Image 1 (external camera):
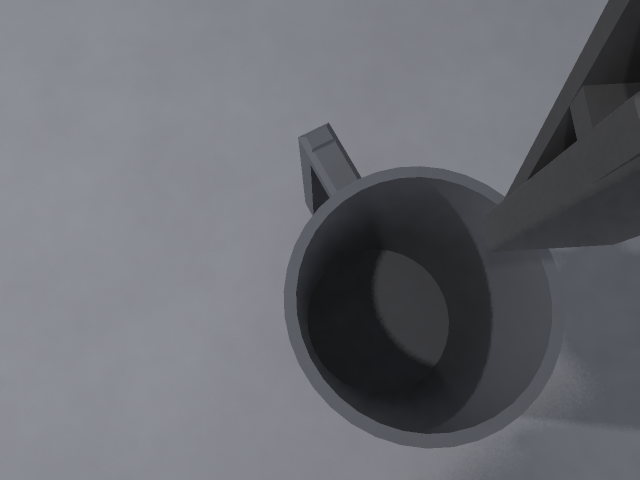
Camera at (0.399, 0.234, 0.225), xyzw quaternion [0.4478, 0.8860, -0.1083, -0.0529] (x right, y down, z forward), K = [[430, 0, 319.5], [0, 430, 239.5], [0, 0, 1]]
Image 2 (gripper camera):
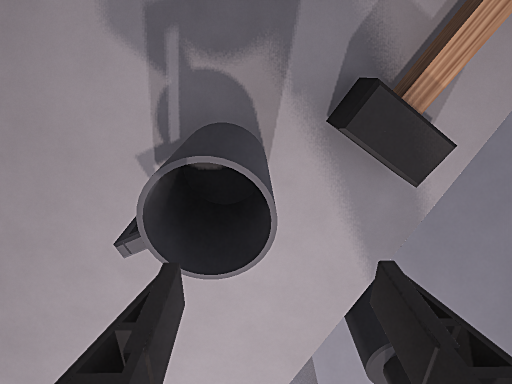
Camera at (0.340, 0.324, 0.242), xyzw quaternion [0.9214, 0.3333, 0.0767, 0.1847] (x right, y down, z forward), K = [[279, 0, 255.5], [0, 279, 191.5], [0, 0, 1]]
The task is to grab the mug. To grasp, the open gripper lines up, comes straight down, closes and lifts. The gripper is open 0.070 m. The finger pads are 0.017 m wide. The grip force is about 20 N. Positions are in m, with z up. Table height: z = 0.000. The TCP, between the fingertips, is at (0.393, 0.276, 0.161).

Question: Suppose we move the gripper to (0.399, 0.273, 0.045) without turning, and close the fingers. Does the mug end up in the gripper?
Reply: Yes.

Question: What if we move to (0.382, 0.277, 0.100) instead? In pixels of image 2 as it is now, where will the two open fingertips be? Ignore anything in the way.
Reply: (191, 197) and (317, 196)

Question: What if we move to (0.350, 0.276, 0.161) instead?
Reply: (70, 217) and (286, 216)

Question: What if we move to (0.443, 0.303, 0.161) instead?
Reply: (329, 306) and (508, 304)

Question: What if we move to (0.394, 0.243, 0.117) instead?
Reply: (166, 266) and (294, 265)
